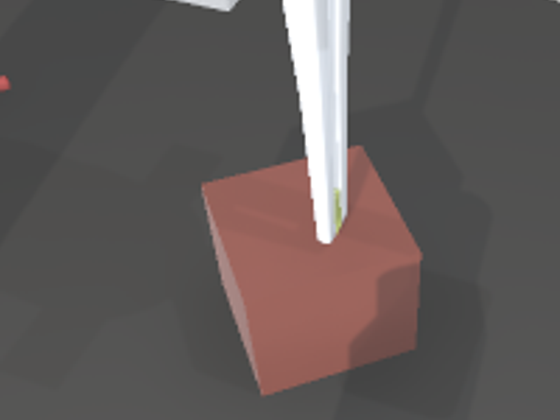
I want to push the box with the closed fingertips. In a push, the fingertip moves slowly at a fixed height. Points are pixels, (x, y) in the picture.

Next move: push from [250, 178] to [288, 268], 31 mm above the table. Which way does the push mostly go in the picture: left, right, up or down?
down

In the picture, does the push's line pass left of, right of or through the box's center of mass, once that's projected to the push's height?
Left of it

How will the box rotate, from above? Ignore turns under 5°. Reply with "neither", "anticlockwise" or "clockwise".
anticlockwise
